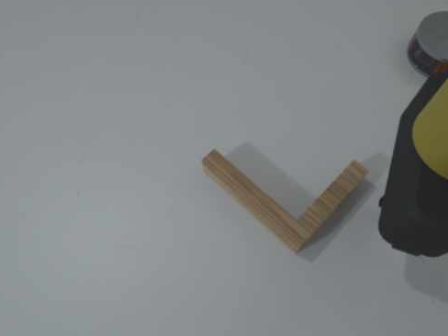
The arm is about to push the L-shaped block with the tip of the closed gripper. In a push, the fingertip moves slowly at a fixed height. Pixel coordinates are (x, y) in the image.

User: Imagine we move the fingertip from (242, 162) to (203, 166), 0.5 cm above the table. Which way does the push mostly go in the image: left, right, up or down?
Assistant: left

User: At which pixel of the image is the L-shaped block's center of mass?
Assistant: (285, 200)

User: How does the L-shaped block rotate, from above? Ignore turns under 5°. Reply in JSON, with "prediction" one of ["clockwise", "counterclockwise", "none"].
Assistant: {"prediction": "counterclockwise"}
